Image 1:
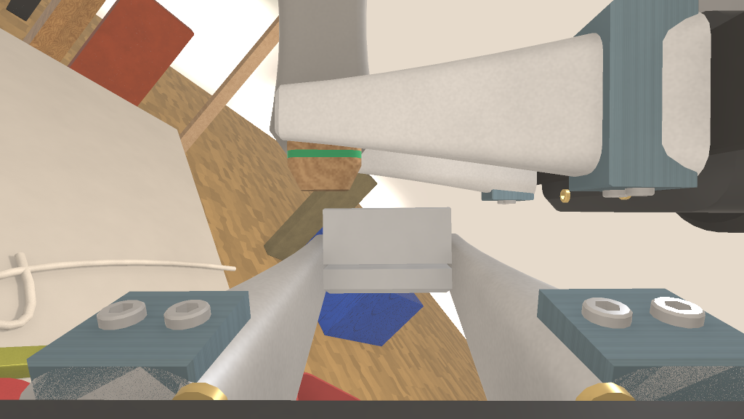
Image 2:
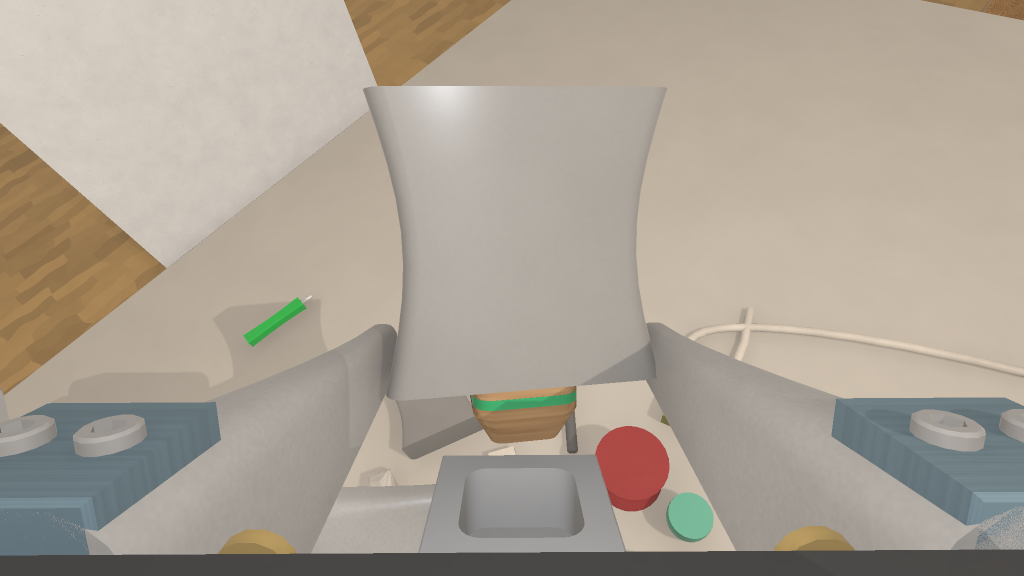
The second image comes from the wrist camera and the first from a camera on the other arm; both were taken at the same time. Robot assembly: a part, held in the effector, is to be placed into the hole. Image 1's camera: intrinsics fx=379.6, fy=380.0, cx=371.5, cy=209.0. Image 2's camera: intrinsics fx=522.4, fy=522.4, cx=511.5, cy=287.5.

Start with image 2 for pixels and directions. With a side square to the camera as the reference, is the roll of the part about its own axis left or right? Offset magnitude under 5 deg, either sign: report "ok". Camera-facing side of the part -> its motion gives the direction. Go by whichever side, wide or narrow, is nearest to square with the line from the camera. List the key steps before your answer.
Across its tip, its midline runs from (488, 429) to (552, 423)
Square to the camera, that would run from (487, 426) to (553, 425)
So it's rolled about 9° right
Answer: Right
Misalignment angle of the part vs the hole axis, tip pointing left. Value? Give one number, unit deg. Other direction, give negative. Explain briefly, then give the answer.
Tip at (520, 426)
50 mm back along its center line: (515, 210)
If it were straight, that would be at (519, 210)
The difference has a component of 4.6 px left
At about 4.62 px/mm, that's 4.6 / 4.62 = 1.0 mm
Its rear end leans asin(1.0 / 50) = 1° that way, so its tip points right
Answer: -1
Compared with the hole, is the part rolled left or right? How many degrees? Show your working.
Across its tip, its midline runs from (488, 429) to (552, 423)
Matched to the hole, that would run from (487, 426) to (553, 425)
So it's rolled about 9° right
Answer: 9 deg right
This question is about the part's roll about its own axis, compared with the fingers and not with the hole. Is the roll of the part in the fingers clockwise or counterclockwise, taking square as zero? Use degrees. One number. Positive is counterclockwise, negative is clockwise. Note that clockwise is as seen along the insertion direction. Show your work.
Across its tip, its midline runs from (488, 429) to (552, 423)
Square in the fingers, that would run from (487, 426) to (553, 425)
So it's rolled about 9° counterclockwise
Answer: 9
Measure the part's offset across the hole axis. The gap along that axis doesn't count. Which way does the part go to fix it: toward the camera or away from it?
Toward the camera, 19.9 mm.
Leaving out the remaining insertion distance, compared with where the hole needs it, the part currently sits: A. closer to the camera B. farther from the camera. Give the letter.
B
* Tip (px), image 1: (325, 190)
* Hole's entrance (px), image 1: (385, 208)
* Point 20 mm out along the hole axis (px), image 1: (385, 146)
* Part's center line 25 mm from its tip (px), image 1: (324, 113)
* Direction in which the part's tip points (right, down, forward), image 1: [0.01, 1.00, 0.01]
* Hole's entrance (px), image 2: (520, 499)
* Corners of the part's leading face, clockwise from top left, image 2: (484, 415), (545, 409), (560, 438), (491, 444)
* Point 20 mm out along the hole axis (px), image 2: (520, 404)
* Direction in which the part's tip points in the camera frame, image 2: [0.03, 0.98, 0.19]
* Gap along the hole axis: 6.1 mm
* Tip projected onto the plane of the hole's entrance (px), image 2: (520, 450)
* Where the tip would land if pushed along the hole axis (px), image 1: (325, 209)
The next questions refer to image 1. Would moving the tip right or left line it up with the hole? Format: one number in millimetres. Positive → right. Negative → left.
19.8
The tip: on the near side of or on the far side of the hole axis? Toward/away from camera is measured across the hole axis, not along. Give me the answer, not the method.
Far side
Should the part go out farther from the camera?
No
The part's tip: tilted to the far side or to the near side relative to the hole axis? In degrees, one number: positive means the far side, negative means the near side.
1
